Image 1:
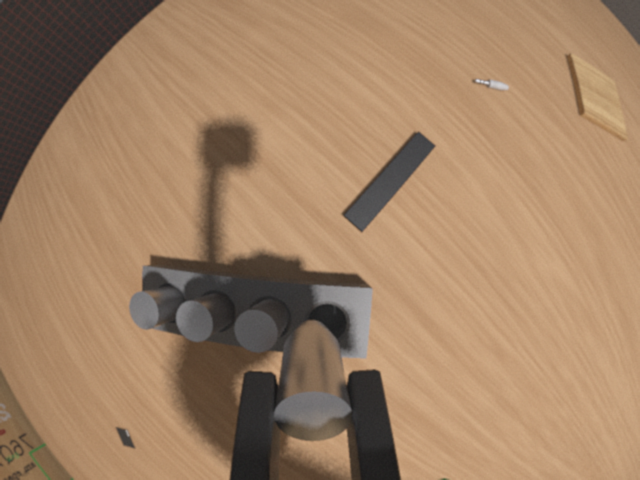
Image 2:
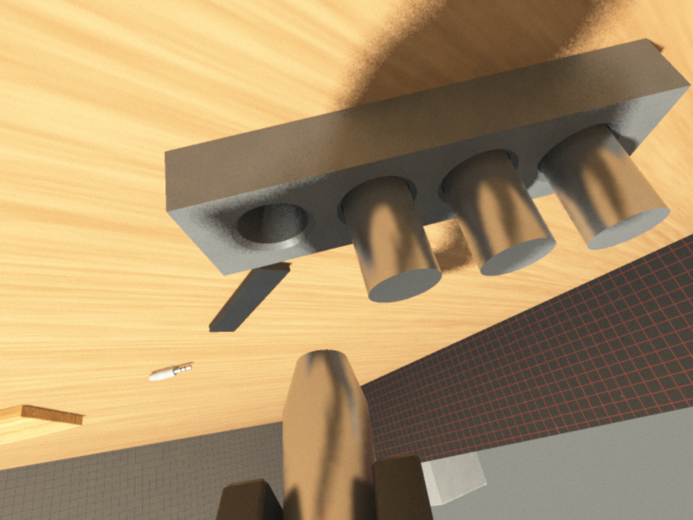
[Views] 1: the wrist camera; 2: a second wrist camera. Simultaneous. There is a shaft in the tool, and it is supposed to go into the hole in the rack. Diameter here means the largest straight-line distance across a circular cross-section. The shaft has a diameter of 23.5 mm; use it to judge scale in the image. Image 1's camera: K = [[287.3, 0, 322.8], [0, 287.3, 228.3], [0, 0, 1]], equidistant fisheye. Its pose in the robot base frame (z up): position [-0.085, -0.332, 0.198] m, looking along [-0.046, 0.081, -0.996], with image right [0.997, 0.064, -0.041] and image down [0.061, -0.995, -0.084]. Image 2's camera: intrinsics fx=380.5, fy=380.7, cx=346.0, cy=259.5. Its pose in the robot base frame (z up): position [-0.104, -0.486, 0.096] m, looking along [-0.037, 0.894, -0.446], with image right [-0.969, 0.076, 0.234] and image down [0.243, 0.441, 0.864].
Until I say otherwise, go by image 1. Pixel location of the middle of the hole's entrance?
(327, 323)
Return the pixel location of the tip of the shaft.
(311, 334)
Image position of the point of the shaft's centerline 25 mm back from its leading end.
(312, 367)
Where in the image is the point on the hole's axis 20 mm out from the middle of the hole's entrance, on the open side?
(326, 332)
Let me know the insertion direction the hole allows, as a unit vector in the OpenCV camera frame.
[0.04, 0.08, 1.00]
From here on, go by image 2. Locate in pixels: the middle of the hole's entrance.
(274, 229)
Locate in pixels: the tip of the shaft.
(322, 361)
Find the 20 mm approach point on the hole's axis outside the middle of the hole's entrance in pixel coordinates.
(283, 281)
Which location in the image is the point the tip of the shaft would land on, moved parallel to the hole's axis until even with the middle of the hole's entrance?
(295, 233)
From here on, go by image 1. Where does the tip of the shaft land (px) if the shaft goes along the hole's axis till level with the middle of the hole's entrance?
(317, 313)
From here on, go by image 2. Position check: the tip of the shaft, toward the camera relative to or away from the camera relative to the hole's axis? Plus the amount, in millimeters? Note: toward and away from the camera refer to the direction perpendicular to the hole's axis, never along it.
4.9 mm away
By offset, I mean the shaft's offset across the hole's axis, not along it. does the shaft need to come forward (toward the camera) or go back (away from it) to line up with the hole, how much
forward, 4.9 mm
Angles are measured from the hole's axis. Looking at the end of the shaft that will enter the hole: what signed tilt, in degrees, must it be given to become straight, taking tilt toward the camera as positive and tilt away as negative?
13°
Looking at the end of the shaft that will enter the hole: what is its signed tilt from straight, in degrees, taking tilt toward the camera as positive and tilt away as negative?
-13°
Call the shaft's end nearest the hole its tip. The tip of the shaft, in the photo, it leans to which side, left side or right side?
right
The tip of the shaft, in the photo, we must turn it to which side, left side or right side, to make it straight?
left
